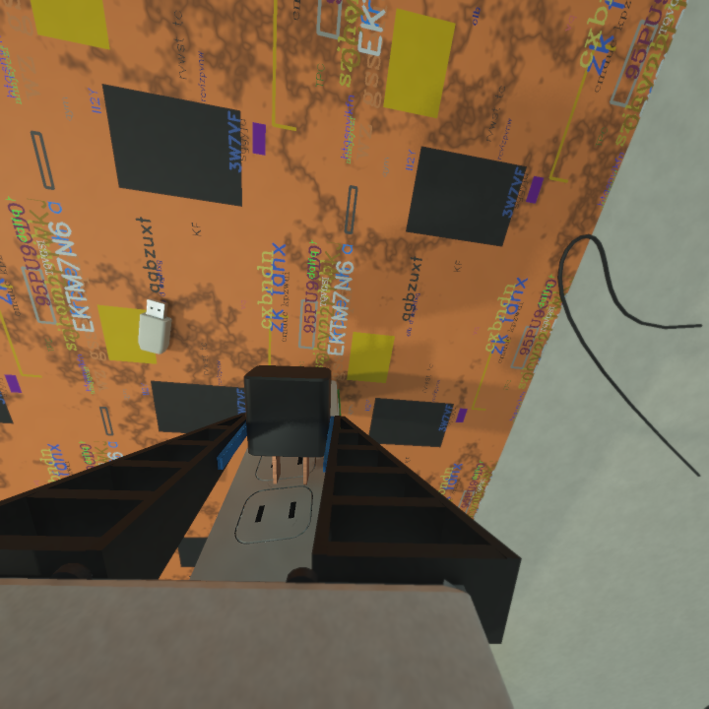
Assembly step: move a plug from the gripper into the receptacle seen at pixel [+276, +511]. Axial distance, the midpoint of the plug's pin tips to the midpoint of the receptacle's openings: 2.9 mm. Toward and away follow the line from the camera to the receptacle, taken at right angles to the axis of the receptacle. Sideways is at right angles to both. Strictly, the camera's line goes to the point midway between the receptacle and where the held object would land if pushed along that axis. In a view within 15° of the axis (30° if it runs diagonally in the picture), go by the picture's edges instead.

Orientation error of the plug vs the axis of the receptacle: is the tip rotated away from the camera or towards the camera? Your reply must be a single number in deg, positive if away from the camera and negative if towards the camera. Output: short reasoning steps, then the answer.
If it were straight, the plug would be seen about 45° from end-on
It's seen about 51° from end-on
Its rear end leans 51 - 45 = 6° away from the camera, so its tip points towards the camera
=> -6
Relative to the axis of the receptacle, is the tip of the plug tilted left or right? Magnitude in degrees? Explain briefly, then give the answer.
Tip at (291, 479)
30 mm back along its center line: (290, 416)
If it were straight, that would be at (279, 422)
The difference has a component of 12.2 px right
At about 2.62 px/mm, that's 12.2 / 2.62 = 4.7 mm
Its rear end leans asin(4.7 / 30) = 9° that way, so its tip points left
=> left, 9 degrees
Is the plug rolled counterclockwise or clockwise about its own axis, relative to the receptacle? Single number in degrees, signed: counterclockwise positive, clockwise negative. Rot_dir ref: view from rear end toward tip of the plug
-3
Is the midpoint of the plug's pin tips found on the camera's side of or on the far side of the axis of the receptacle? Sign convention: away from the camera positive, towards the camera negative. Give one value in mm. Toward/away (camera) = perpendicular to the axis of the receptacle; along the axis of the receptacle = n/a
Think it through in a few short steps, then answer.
Tip at (291, 479), receptacle at (276, 511)
Gap along the axis ≈ 2.9 mm
Pushed straight in, it lands at (292, 484)
Its miss has a component of 18.9 px away from the camera
Scale that way ≈ 1.93 px/mm
Offset = 18.9 / 1.93 = 9.8 mm
=> 9.8
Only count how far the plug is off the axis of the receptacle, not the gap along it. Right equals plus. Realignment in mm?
-8.6 mm
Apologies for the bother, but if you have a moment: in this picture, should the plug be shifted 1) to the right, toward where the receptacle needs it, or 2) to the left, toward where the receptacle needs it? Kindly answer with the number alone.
2
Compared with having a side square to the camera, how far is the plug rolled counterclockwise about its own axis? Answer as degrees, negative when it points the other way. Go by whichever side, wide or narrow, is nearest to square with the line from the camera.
-13
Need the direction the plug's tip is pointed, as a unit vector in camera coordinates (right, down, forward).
[-0.04, 0.97, 0.23]
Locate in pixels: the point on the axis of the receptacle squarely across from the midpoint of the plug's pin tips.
(274, 506)
